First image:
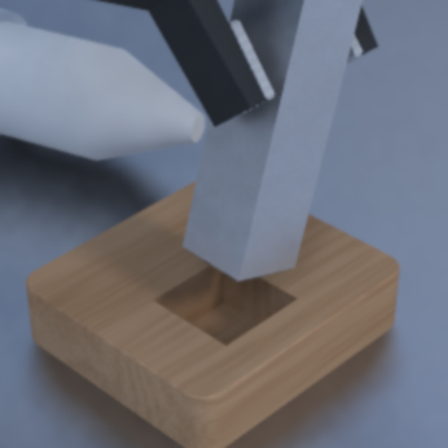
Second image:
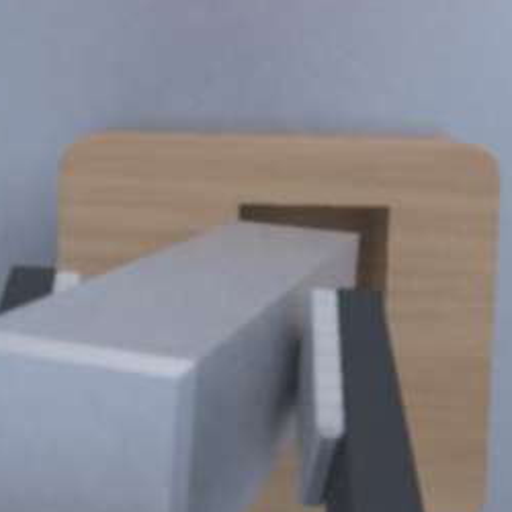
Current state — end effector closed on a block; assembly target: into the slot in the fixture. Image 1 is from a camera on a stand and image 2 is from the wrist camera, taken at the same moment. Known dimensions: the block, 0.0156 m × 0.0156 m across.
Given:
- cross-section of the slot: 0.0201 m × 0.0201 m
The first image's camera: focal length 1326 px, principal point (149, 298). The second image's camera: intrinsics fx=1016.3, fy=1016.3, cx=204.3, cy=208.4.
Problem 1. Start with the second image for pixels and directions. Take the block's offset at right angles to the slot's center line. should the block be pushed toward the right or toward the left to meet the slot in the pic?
toward the right
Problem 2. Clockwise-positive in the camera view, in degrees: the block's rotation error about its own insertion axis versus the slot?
3°
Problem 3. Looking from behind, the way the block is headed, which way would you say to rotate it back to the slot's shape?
Counterclockwise.
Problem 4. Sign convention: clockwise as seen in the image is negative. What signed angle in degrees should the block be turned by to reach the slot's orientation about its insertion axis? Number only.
3
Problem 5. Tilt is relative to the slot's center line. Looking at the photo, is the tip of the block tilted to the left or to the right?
To the right.
